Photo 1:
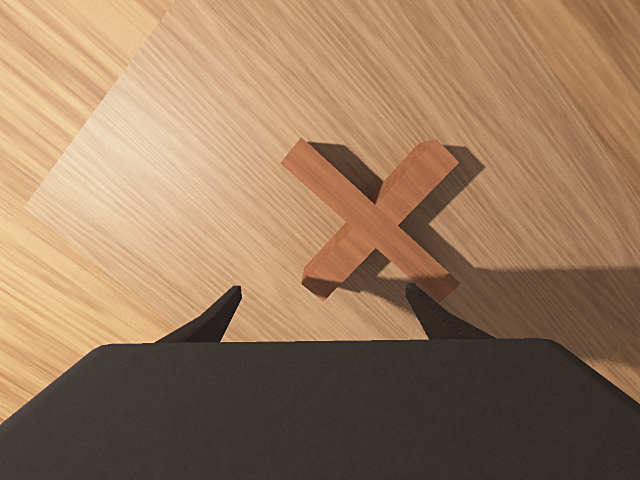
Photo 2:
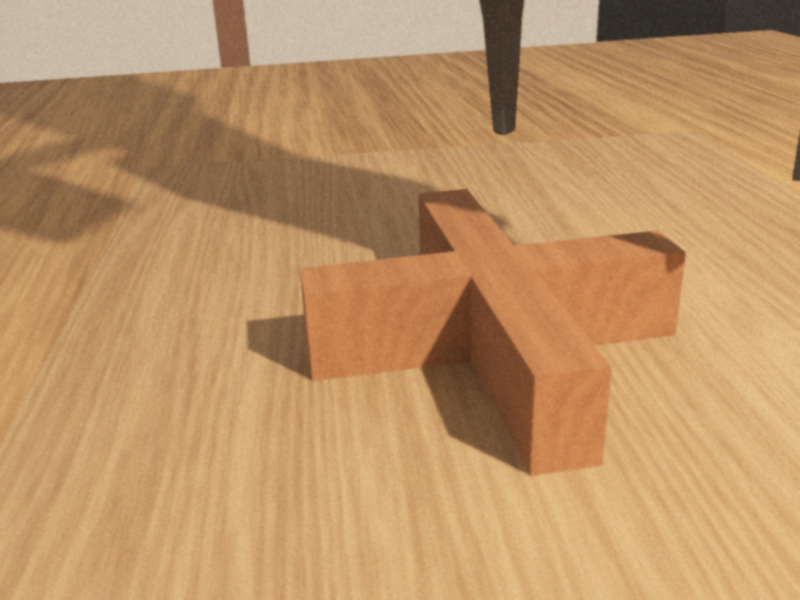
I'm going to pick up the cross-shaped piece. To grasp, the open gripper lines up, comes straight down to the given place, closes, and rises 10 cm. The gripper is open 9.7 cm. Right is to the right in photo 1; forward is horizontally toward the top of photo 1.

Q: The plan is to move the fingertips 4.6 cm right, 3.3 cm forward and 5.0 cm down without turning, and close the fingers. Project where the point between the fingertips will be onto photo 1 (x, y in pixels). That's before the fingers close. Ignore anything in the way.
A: (385, 219)

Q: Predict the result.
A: It's held firmly, and lifts cleanly.
